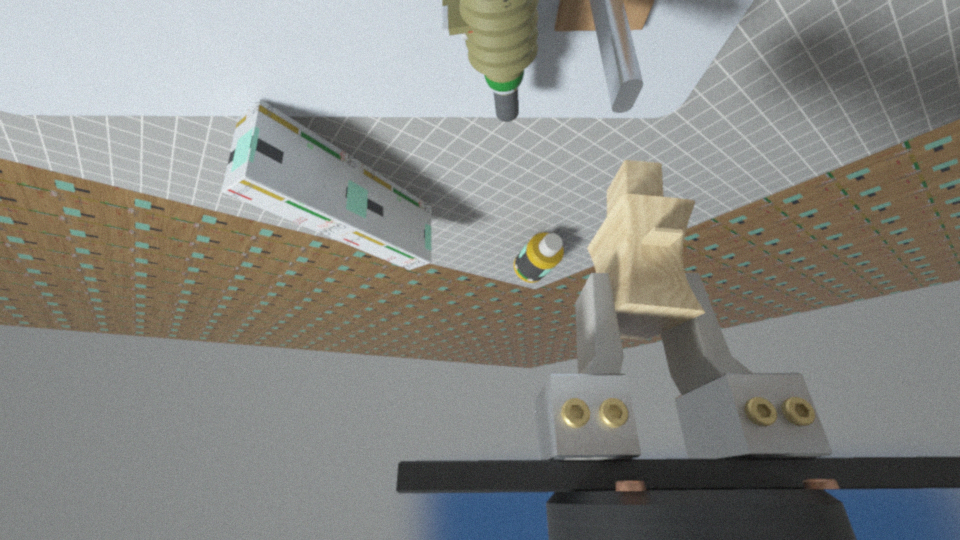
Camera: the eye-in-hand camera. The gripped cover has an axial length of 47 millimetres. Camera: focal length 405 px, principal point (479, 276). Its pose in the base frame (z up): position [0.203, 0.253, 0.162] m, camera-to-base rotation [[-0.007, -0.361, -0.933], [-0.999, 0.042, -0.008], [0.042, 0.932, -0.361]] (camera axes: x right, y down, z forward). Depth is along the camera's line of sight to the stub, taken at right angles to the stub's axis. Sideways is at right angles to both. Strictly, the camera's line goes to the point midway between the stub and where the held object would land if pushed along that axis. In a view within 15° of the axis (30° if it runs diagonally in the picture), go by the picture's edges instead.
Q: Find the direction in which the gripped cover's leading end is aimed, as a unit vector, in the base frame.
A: [0.03, -0.14, -0.99]
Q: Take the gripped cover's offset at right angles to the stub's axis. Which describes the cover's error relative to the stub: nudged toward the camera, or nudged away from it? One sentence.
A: It's nudged away from the camera.
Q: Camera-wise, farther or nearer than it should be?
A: Farther
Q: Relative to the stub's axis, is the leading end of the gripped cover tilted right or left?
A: right
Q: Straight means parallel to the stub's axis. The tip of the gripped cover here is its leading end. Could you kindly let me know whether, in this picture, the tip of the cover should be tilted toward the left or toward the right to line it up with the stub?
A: The tip should be tilted toward the left.
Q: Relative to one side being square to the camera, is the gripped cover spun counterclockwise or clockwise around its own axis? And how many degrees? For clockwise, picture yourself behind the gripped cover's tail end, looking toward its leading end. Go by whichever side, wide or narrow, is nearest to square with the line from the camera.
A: 21° clockwise
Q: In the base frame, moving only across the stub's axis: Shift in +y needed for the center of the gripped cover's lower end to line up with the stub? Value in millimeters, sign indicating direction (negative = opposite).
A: 0.1
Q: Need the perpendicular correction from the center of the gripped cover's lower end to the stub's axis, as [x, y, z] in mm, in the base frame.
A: [7.9, 0.1, 0.0]
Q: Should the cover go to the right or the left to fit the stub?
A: It should go to the right.
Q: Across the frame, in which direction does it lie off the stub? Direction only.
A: left
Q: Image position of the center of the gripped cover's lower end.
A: (632, 177)
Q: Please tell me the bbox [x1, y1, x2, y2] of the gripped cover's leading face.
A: [606, 159, 662, 194]
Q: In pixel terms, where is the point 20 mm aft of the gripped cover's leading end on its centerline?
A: (634, 235)
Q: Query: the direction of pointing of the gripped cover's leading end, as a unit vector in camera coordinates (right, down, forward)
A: [0.10, -0.94, 0.33]
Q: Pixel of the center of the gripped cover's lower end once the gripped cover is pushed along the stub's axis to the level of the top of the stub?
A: (619, 115)
